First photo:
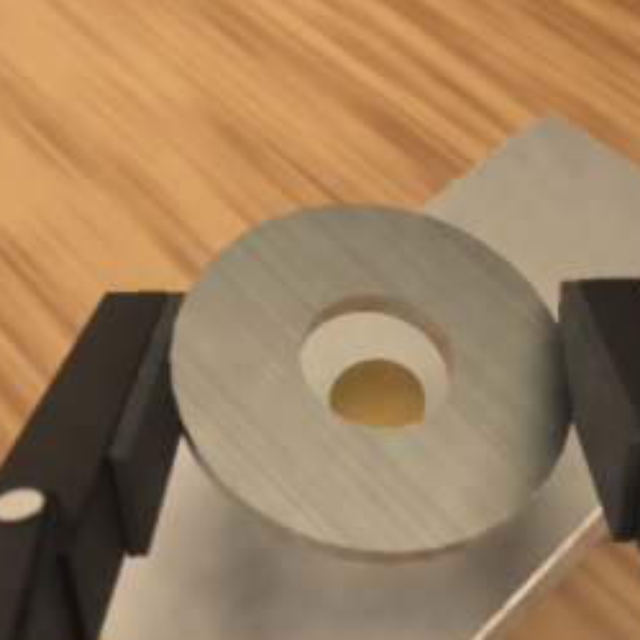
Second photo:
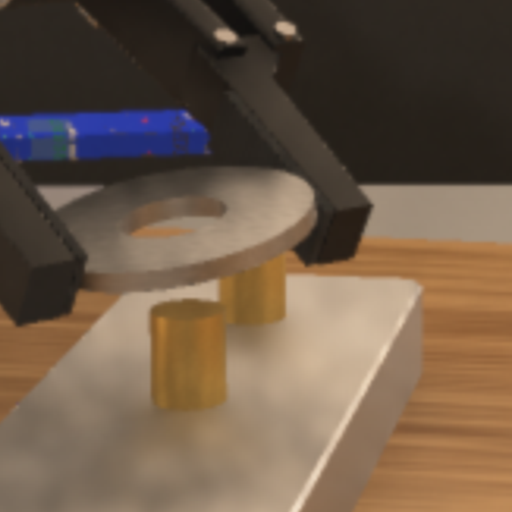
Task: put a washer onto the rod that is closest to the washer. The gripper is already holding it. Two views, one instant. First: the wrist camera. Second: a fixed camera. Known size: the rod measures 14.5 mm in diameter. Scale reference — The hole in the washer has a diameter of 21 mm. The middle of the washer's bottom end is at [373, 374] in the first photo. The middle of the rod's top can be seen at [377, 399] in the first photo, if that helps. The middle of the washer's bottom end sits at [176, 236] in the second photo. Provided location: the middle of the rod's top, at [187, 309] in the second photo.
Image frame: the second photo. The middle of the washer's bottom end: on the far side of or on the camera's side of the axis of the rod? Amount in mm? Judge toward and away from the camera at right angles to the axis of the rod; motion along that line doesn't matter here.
far side, 3.5 mm
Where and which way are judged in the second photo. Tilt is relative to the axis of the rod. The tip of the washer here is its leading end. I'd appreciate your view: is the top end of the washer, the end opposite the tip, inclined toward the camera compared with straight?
Yes
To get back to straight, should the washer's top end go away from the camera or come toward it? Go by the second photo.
Away
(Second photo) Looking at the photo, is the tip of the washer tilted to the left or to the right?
To the right.
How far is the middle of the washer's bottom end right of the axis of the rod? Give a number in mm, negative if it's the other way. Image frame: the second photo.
-1.7
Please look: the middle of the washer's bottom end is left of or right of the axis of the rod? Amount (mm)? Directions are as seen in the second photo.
left, 1.7 mm
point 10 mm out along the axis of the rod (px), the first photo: [376, 364]
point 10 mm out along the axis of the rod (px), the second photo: [186, 259]
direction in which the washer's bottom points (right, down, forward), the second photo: [0.10, 0.93, 0.36]
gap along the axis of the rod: 13.6 mm
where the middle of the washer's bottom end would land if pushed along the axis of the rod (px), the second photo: [178, 304]
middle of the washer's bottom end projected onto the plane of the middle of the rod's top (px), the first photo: [374, 422]
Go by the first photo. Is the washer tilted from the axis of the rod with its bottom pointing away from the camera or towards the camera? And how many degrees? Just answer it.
0°
